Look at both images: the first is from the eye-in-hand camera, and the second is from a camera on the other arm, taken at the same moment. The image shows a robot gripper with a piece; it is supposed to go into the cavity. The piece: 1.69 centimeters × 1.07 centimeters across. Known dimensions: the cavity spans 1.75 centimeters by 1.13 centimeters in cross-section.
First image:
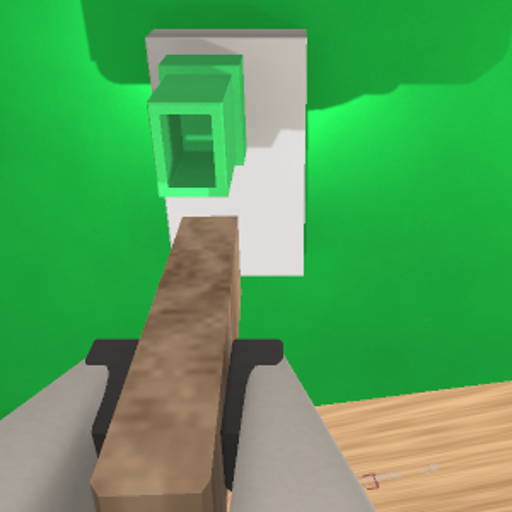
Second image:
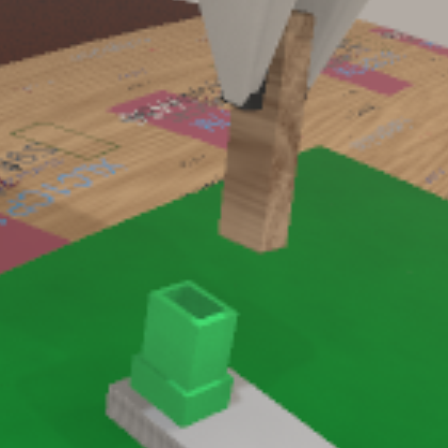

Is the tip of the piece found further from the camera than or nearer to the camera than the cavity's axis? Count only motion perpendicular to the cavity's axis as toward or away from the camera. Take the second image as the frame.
Nearer
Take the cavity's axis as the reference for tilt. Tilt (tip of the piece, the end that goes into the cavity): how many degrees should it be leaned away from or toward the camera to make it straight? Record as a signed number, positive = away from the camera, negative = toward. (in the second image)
6.5°
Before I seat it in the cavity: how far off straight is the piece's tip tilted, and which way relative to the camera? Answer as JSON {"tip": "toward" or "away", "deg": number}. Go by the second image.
{"tip": "toward", "deg": 6.5}
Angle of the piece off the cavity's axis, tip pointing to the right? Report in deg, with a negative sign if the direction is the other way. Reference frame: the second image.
3.4
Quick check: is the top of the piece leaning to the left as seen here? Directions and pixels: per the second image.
Yes.
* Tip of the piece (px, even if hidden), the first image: (213, 254)
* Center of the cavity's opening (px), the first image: (188, 152)
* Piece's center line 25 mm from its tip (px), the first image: (201, 318)
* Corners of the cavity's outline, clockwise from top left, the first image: (159, 114), (211, 114), (216, 187), (168, 187)
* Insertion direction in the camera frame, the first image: [0.00, -0.52, 0.85]
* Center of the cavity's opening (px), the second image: (193, 301)
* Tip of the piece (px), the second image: (251, 242)
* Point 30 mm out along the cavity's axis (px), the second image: (207, 213)
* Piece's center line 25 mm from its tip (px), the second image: (261, 159)
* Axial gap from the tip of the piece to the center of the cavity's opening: 24.6 mm
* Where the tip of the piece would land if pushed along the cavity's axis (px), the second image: (237, 313)
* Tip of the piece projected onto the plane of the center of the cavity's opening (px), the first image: (224, 200)
